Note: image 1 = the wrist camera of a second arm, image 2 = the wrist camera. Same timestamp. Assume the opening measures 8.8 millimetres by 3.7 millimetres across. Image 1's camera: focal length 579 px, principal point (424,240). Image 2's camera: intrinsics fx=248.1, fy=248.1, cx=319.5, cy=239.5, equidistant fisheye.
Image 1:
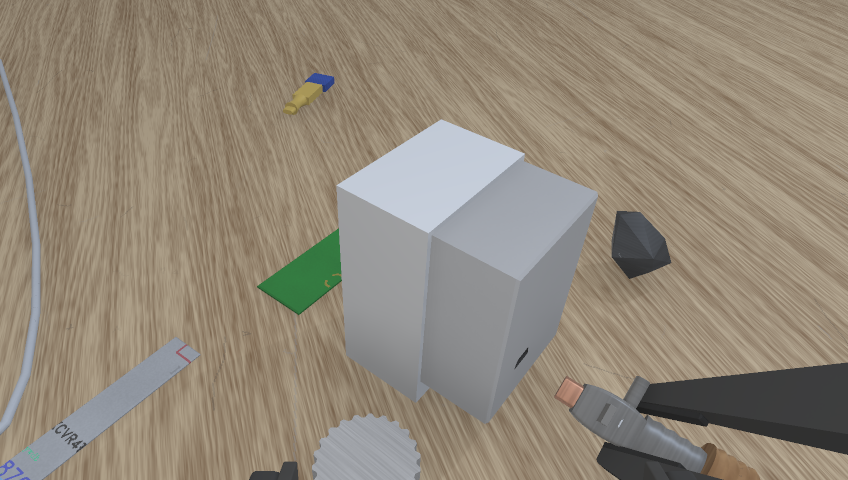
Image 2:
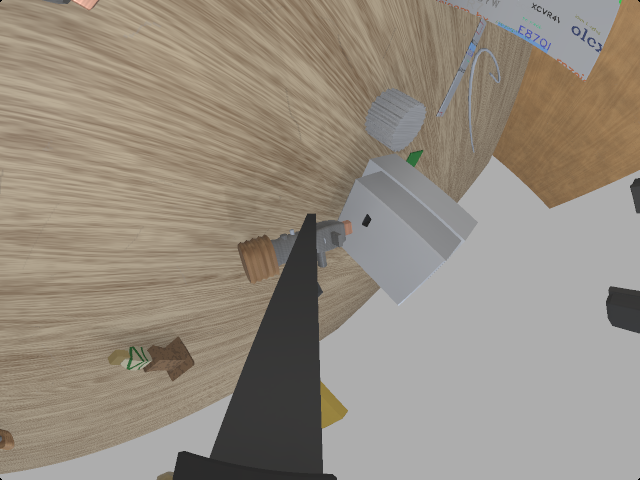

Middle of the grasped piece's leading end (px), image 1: (560,386)
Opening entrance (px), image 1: (521,357)
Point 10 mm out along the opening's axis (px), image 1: (547,372)
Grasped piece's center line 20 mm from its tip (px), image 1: (614,420)
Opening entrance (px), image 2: (366,221)
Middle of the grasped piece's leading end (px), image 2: (350,227)
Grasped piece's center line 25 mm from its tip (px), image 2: (312,240)
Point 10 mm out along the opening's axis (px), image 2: (356,226)
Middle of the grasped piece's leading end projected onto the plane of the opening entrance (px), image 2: (366,218)
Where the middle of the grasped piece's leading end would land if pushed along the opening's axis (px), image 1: (519,362)
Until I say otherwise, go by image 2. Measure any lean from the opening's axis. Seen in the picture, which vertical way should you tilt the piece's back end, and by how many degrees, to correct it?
Down, 7°
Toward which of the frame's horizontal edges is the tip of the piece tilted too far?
Toward the bottom edge
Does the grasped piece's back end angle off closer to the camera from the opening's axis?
No
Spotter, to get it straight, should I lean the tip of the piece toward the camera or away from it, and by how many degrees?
Away from the camera, 11°
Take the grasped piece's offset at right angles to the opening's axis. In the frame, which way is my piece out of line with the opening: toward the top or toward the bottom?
top
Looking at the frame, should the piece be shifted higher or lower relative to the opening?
Lower
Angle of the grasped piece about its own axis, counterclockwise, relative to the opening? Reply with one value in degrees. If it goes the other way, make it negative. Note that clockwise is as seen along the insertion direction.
36
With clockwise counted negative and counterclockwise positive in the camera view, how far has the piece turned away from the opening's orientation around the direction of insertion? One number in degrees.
+36°
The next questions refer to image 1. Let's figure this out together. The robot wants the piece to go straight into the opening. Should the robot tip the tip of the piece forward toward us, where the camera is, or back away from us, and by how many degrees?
Back away from us, 13 degrees.
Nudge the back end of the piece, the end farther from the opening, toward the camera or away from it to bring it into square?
Toward the camera
